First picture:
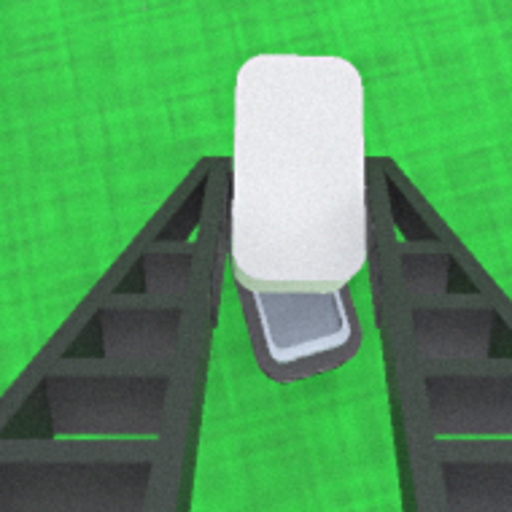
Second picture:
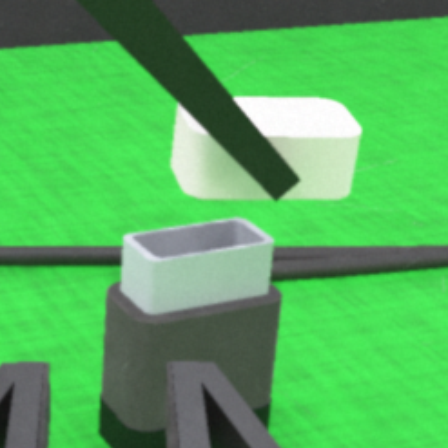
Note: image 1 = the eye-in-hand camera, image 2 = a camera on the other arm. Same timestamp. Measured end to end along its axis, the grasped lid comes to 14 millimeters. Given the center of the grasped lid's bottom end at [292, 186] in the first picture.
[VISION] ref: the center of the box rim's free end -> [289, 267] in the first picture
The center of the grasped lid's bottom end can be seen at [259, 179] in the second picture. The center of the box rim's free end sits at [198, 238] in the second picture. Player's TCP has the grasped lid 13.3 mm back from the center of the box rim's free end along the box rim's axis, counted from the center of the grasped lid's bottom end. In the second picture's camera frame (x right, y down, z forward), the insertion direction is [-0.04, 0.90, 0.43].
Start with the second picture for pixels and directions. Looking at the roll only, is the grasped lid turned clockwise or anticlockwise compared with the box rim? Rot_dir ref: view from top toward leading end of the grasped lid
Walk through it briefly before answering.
Across its leading end, its midline runs from [176, 179] to [340, 179]
Matched to the box rim, that would run from [184, 189] to [330, 169]
So it's rolled about 16° clockwise
Final answer: clockwise
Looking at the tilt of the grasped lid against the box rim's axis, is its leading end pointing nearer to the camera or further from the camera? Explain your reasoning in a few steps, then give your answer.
If it were straight, the grasped lid would be seen about 69° from end-on
It's seen about 66° from end-on
Its top leans 69 - 66 = 3° nearer to the camera, so its leading end points further from the camera
Final answer: further
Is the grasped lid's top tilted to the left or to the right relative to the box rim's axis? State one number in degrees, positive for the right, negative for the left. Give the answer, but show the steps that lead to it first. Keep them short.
Leading end at [259, 179]
10 mm back along its center line: [266, 134]
If it were straight, that would be at [264, 133]
The difference has a component of 2.1 px to the right
At about 4.97 px/mm, that's 2.1 / 4.97 = 0.4 mm
Its top leans asin(0.4 / 10) = 2° that way, so its leading end points to the left
Final answer: 2
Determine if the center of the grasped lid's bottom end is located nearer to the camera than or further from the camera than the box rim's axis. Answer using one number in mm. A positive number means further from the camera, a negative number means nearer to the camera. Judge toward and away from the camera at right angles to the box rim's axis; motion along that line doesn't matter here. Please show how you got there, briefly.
Leading end at [259, 179], box rim at [198, 238]
Gap along the axis ≈ 13.3 mm
Pushed straight on, it lands at [253, 238]
Its miss has a component of 4.8 px further from the camera
Scale that way ≈ 1.87 px/mm
Offset = 4.8 / 1.87 = 2.6 mm
Final answer: 2.6
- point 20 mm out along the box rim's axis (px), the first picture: [288, 249]
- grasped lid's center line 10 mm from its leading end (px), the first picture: [297, 170]
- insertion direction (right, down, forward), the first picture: [0.00, 0.31, 0.95]
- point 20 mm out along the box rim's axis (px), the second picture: [206, 148]
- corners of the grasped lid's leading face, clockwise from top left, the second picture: [166, 158], [326, 159], [355, 200], [186, 200]
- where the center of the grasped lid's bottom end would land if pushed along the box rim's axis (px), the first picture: [292, 202]
